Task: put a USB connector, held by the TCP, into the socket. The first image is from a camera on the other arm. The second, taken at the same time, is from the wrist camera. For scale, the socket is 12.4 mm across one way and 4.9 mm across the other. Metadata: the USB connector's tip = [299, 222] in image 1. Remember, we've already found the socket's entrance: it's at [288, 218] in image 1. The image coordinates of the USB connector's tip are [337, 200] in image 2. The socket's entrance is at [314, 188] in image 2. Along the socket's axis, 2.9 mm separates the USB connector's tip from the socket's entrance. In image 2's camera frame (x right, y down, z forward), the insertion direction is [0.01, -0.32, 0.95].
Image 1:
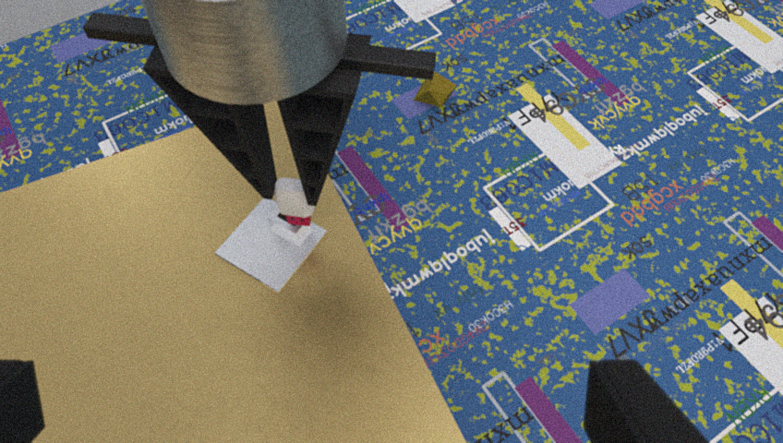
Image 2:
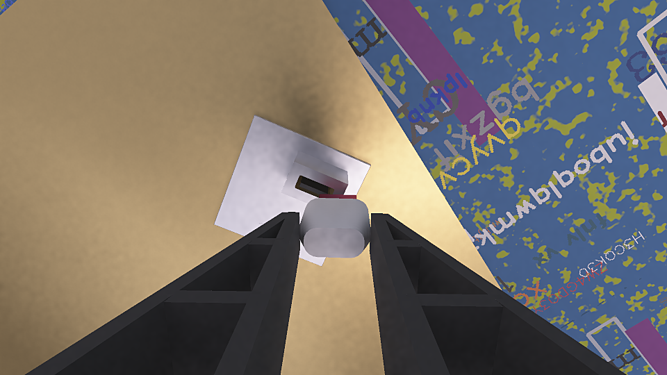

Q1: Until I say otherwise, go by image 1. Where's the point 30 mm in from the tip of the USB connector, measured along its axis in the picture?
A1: [291, 188]
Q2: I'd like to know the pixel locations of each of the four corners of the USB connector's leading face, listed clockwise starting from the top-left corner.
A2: [290, 217], [311, 220], [309, 226], [288, 224]
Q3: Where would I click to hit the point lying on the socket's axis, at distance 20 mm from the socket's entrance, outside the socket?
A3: [282, 197]
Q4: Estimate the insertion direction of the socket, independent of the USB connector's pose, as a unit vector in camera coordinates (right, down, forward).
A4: [0.00, 0.54, 0.84]
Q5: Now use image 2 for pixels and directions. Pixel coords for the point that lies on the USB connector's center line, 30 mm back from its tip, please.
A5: [334, 238]
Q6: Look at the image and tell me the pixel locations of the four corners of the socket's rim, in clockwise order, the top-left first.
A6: [299, 174], [334, 189], [329, 202], [294, 187]
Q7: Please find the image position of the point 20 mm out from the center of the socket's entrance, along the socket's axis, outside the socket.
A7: [310, 212]
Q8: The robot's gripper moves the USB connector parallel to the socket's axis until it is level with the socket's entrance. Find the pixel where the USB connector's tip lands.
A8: [338, 197]
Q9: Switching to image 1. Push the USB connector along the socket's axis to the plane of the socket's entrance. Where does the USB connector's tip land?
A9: [300, 224]
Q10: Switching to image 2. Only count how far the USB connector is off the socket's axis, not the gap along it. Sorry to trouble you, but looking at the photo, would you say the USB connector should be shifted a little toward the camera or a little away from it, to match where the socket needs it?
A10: toward
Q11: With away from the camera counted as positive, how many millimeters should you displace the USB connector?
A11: -2 mm
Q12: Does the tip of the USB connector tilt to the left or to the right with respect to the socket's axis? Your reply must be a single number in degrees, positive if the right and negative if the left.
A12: 2
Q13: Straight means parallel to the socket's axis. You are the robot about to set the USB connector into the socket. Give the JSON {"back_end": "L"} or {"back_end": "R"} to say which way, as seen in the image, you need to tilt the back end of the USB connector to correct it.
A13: {"back_end": "R"}
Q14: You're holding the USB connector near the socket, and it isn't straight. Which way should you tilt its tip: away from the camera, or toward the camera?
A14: toward
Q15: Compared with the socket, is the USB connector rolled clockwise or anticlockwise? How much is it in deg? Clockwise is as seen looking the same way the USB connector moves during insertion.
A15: anticlockwise, 23 deg
